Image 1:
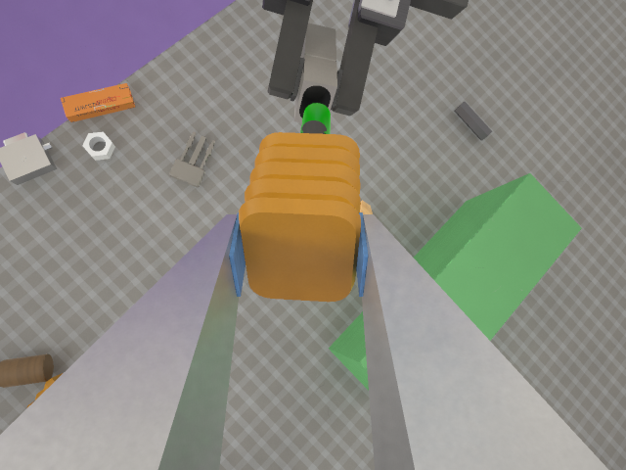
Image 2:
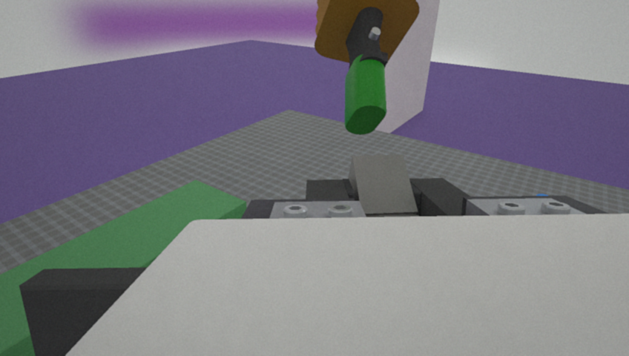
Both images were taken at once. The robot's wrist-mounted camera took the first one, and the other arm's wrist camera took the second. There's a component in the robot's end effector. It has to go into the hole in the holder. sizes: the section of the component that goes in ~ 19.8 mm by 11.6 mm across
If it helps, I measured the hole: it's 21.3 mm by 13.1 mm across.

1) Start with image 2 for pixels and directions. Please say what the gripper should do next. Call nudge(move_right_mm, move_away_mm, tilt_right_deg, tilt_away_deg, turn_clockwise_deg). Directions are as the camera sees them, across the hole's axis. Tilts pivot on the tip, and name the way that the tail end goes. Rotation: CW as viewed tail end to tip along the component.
nudge(-1.5, 5.5, -8, 9, 13)

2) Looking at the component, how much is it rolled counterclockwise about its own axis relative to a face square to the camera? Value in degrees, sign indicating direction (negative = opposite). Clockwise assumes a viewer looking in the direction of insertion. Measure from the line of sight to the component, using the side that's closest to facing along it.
23
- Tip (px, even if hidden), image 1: (317, 123)
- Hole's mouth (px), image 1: (314, 104)
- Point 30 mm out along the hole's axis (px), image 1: (313, 148)
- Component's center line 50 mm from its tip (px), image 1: (308, 192)
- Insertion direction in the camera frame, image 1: [0.02, -0.81, 0.59]
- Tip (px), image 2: (365, 121)
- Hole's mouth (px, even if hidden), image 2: (371, 177)
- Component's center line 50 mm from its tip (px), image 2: (363, 19)
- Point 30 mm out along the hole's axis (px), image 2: (359, 113)
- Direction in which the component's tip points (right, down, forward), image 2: [-0.05, 0.91, -0.42]
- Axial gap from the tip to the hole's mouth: 2.03 cm
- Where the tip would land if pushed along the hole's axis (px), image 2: (374, 167)
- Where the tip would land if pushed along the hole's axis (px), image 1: (317, 94)
